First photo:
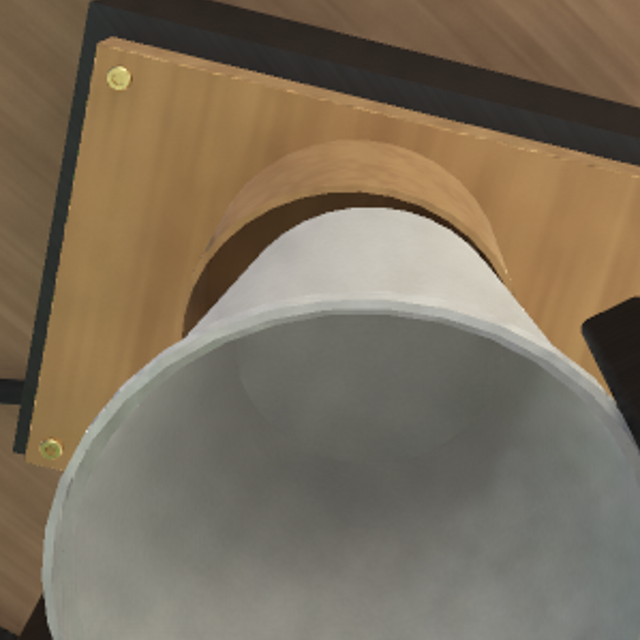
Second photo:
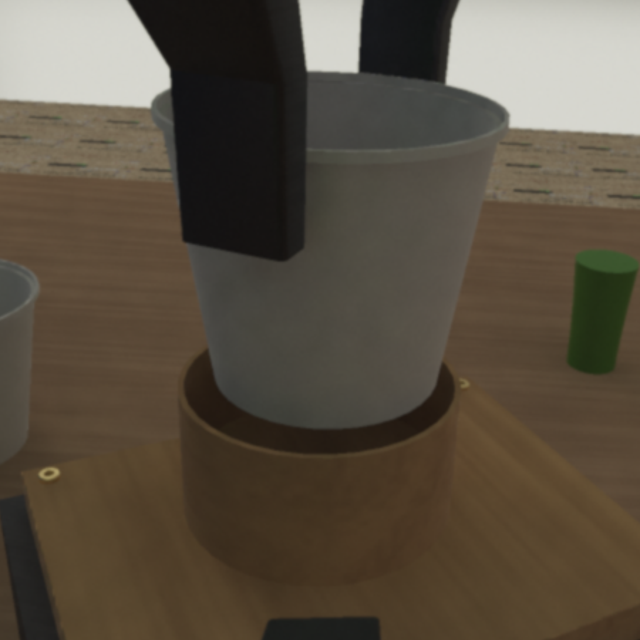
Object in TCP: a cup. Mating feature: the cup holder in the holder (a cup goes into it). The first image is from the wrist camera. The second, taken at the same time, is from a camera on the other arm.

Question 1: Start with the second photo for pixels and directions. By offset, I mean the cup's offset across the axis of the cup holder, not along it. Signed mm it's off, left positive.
-1 mm
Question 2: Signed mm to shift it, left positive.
1 mm
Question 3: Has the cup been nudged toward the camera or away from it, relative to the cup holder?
Away from it
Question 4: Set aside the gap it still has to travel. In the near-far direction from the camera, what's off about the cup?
It's too far from the camera.
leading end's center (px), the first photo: x=369, y=341
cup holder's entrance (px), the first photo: x=350, y=352
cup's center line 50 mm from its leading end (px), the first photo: x=364, y=543
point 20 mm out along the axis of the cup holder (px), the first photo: x=345, y=416
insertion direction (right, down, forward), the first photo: [-0.01, -0.24, 0.97]
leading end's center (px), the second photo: x=326, y=369
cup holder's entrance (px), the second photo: x=320, y=378
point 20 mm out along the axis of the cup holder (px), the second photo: x=322, y=293
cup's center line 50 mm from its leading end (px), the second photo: x=331, y=144
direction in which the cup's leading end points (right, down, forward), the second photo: [-0.04, 0.90, 0.43]
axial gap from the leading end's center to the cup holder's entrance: 0 mm
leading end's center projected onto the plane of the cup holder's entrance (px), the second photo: x=326, y=370
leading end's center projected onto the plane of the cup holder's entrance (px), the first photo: x=369, y=340
